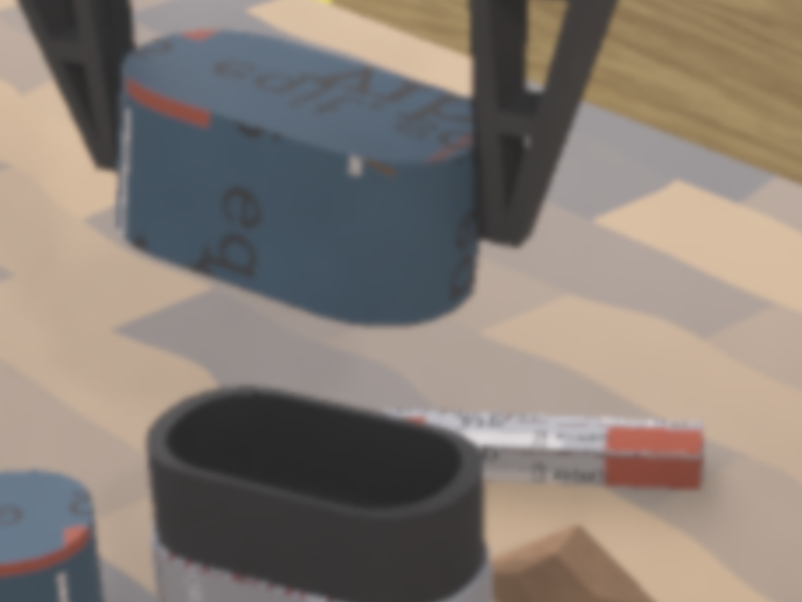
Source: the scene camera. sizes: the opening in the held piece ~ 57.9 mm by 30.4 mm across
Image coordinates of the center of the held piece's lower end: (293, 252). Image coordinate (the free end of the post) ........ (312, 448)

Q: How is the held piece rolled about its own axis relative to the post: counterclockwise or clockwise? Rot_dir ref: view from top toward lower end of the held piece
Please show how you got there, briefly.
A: Across its lower end, its midline runs from (138, 198) to (459, 309)
Matched to the post, that would run from (134, 200) to (462, 307)
So it's rolled about 2° clockwise
Answer: Clockwise
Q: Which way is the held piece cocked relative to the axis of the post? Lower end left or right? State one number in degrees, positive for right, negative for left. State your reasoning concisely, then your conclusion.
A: Lower end at (293, 252)
20 mm back along its center line: (303, 139)
If it were straight, that would be at (285, 139)
The difference has a component of 17.7 px right
At about 6.29 px/mm, that's 17.7 / 6.29 = 2.8 mm
Its top leans asin(2.8 / 20) = 8° that way, so its lower end points left
Answer: -8
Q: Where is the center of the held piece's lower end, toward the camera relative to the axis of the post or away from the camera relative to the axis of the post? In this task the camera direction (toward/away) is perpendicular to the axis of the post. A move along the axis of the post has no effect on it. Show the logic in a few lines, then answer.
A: Lower end at (293, 252), post at (312, 448)
Gap along the axis ≈ 25.7 mm
Pushed straight on, it lands at (302, 389)
Its miss has a component of 58.9 px away from the camera
Scale that way ≈ 3.03 px/mm
Offset = 58.9 / 3.03 = 19.4 mm
Answer: Away
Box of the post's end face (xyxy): [146, 386, 481, 517]
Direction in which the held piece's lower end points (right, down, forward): [-0.09, 0.90, 0.43]
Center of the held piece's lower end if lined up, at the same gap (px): (302, 305)
